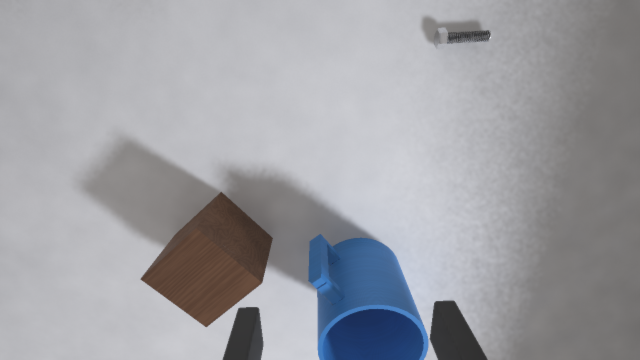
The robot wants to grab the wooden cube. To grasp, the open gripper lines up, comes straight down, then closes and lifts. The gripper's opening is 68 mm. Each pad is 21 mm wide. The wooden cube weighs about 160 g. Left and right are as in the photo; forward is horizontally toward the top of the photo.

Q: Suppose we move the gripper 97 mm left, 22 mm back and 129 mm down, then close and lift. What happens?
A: It slips out as the fingers close.

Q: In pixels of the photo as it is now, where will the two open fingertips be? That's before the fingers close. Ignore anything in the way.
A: (166, 220) and (252, 217)

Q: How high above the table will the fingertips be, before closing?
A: 33 mm

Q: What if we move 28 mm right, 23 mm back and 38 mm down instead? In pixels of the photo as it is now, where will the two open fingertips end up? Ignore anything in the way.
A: (328, 303) and (454, 299)

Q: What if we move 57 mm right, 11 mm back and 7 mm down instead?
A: (397, 331) and (553, 326)
